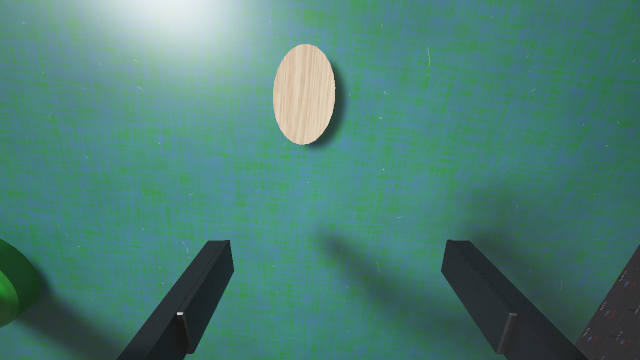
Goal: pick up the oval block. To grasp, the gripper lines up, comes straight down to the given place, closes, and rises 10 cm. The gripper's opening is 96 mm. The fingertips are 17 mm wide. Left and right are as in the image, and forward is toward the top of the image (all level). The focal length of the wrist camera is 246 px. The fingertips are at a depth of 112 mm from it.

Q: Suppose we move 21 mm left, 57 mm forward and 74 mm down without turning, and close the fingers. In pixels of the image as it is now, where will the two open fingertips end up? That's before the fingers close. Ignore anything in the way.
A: (228, 114) and (373, 113)

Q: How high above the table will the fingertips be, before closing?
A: 4 mm

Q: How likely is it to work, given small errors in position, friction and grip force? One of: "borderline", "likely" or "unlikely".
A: likely

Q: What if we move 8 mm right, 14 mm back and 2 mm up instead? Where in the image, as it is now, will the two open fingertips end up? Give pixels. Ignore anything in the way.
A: (251, 282) and (456, 282)

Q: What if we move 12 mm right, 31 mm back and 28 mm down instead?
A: (273, 269) and (431, 269)

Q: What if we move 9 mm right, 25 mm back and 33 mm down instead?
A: (270, 256) and (426, 256)

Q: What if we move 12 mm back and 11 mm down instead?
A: (242, 261) and (428, 261)

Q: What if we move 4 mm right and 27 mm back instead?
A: (246, 300) and (441, 300)

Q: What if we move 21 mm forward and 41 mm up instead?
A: (172, 285) and (526, 285)

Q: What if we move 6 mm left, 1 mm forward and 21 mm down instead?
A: (233, 229) and (413, 229)

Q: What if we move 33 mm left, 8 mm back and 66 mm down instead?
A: (219, 207) and (352, 207)
